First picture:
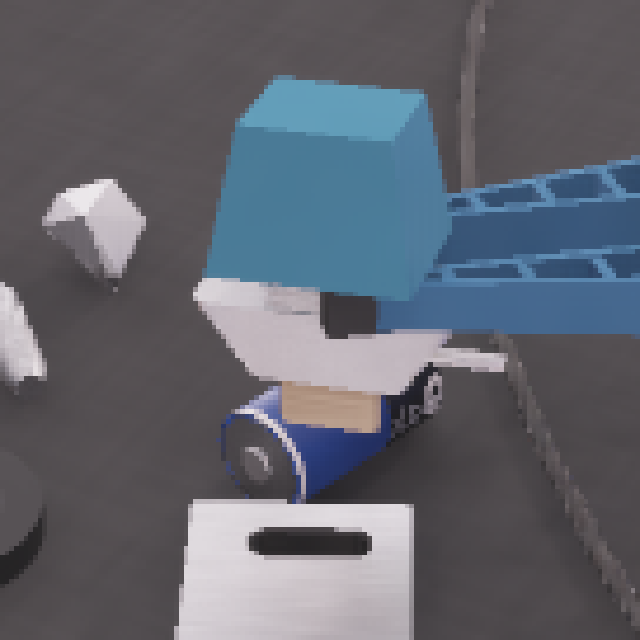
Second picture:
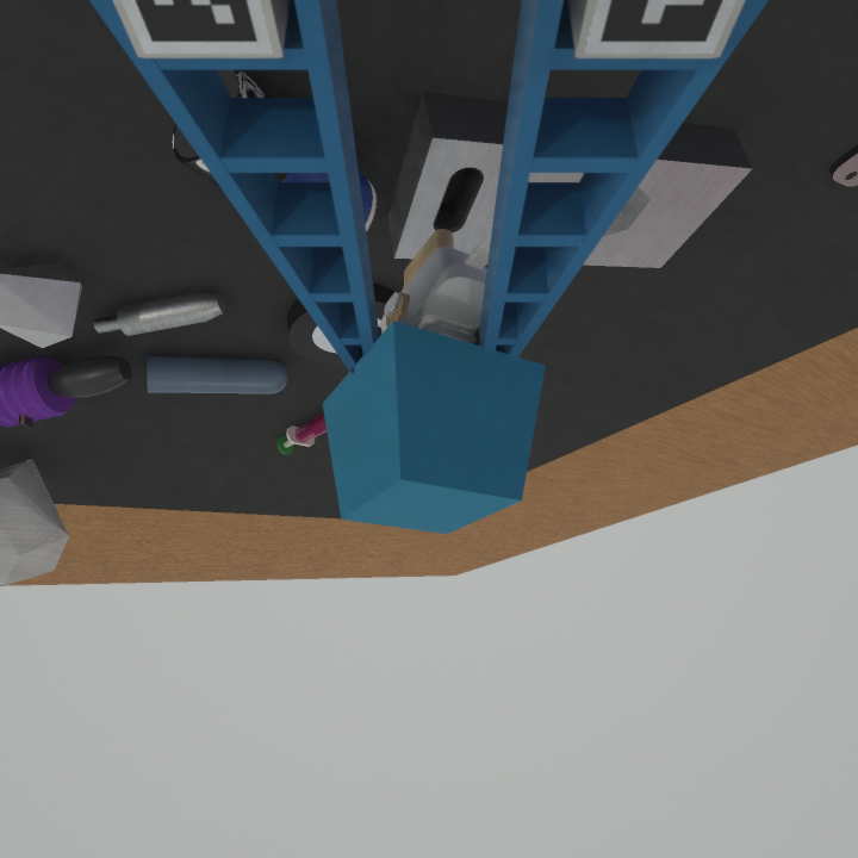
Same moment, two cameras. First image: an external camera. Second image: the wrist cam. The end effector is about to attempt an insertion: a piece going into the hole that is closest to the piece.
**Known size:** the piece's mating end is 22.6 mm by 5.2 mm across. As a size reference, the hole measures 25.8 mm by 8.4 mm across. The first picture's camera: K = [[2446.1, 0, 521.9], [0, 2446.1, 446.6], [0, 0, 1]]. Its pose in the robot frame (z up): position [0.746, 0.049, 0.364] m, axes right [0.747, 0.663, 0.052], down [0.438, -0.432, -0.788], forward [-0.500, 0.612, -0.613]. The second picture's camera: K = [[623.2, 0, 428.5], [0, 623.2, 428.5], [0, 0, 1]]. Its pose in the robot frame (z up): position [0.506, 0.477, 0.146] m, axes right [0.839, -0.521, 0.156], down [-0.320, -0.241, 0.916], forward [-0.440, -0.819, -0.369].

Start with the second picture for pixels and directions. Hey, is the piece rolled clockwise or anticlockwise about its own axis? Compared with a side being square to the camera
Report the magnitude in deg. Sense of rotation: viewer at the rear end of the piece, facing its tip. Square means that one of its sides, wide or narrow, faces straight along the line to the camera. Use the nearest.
Clockwise, 28°

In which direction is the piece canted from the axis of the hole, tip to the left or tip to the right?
Right

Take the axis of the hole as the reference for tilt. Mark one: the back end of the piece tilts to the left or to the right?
left

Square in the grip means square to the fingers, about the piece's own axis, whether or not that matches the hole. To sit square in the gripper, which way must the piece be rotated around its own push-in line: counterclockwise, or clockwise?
It must be rotated counterclockwise, by 28 degrees.

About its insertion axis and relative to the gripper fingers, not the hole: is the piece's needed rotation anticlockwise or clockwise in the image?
anticlockwise

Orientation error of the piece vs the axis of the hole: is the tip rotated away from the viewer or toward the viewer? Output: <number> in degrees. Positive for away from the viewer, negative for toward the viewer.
4

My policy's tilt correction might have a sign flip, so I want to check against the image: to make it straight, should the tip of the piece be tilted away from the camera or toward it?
The tip should be tilted toward the camera.

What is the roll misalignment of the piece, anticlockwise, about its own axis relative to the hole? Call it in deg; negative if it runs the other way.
-14

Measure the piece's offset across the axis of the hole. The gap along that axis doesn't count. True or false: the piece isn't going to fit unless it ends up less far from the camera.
False

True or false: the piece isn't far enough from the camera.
True
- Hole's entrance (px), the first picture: (310, 542)
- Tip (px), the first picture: (330, 422)
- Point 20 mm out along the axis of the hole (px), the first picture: (309, 471)
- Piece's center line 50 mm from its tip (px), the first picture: (332, 210)
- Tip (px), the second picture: (427, 253)
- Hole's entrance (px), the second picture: (457, 202)
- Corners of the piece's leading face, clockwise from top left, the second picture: (438, 226), (454, 233), (417, 277), (402, 272)
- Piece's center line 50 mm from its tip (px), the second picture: (427, 420)
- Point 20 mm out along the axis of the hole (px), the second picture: (469, 257)
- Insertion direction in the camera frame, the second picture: [-0.16, -0.92, 0.37]
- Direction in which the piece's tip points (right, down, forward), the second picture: [0.00, -0.91, 0.41]
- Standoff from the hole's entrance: 22.6 mm
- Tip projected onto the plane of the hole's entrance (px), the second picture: (415, 189)
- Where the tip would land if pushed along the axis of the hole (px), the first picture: (330, 502)

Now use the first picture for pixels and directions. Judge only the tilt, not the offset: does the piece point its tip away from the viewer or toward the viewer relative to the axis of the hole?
Toward

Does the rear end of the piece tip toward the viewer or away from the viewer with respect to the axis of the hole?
Away

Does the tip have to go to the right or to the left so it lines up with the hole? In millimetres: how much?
Left, 4.5 mm

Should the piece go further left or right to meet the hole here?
left
